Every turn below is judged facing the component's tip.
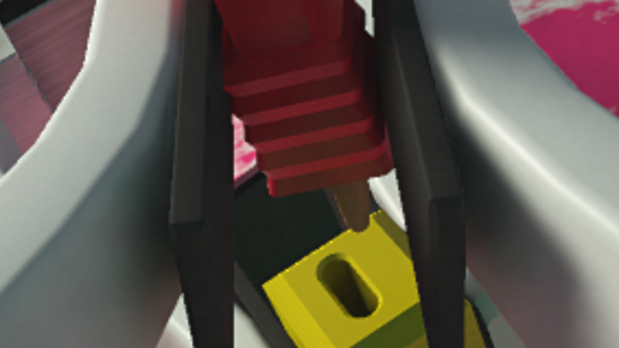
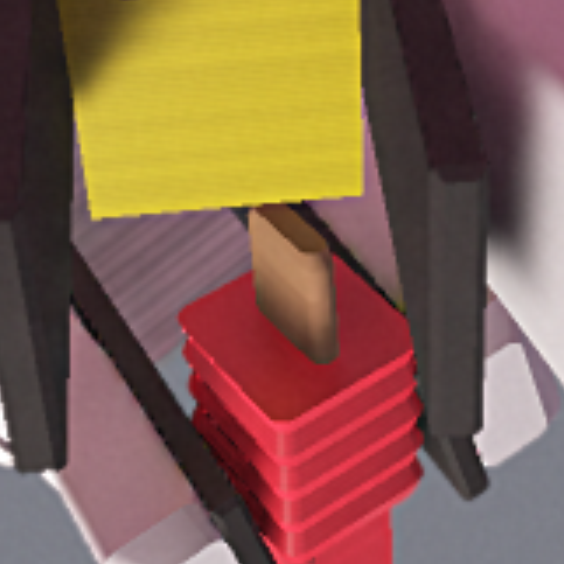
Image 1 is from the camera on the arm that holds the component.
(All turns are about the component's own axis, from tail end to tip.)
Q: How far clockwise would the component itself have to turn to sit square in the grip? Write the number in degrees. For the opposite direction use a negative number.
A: 7
